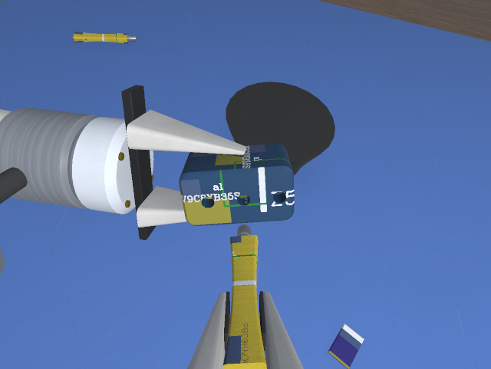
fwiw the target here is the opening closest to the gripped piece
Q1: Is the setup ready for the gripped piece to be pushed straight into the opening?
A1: Yes. It's lined up and straight, so guide it straight in.
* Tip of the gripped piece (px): [244, 229]
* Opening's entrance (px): [243, 200]
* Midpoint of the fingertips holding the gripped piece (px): [244, 299]
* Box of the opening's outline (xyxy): [237, 194, 250, 205]
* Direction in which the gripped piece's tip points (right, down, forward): [-0.01, -0.47, 0.88]
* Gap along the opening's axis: 30 mm
